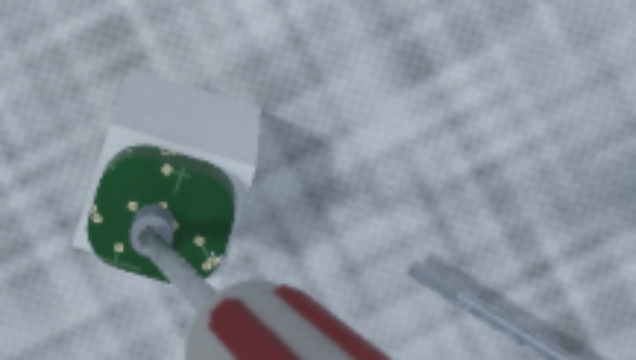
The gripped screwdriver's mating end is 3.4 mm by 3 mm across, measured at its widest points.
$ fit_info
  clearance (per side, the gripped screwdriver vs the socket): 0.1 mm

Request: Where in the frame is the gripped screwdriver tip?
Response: x=147, y=237
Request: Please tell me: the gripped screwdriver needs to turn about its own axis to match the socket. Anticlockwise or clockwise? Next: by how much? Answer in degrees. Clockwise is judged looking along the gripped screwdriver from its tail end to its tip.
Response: Hard to tell from this view: probably between 33.0° clockwise and 1.0° anticlockwise. A closer look or another angle would help.
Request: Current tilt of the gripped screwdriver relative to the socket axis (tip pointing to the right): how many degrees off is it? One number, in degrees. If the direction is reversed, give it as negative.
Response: -9.3
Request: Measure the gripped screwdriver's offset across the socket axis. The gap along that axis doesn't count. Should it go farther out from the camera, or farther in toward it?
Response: Farther out from the camera, 0.9 mm.
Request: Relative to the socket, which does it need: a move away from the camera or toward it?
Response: away
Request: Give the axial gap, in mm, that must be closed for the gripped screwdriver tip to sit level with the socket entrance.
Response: 2.5 mm
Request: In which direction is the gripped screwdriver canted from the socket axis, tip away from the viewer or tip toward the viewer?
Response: Away
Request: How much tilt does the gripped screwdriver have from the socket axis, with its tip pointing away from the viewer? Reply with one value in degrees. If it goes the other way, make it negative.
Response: 17.8
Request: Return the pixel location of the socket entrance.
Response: x=150, y=237
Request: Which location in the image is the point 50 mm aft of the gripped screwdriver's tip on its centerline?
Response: x=197, y=291
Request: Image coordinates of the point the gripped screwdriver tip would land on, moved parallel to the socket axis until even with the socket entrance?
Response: x=149, y=231
